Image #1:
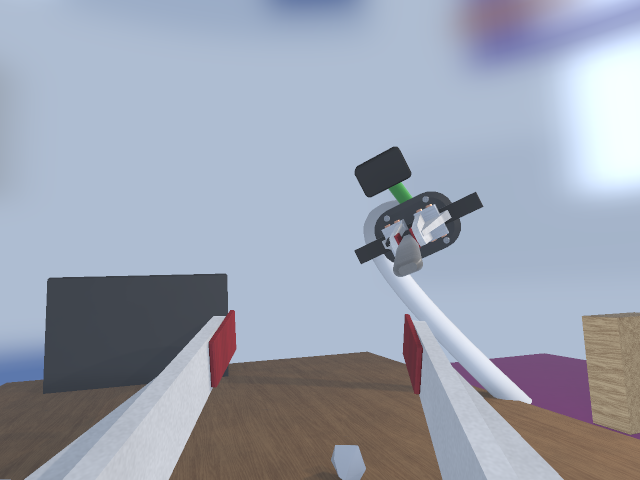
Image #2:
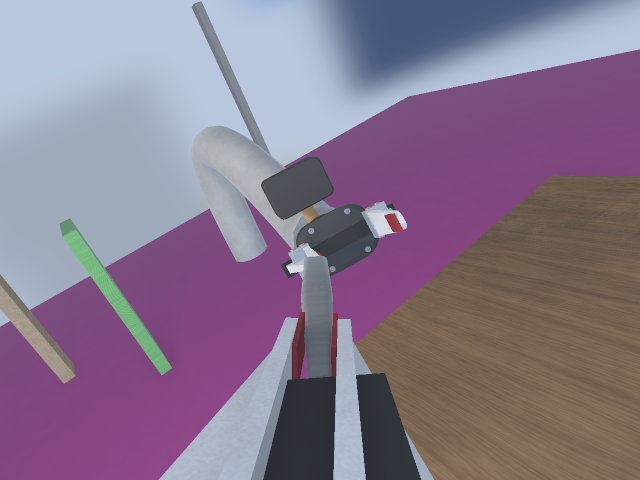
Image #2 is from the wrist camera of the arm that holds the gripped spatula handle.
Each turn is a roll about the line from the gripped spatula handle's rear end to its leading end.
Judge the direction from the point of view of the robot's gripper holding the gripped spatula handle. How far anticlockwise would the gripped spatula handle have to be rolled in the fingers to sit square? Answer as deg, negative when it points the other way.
-4
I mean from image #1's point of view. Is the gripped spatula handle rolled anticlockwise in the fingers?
No
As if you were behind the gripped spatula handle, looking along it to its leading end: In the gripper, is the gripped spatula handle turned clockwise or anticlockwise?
Anticlockwise
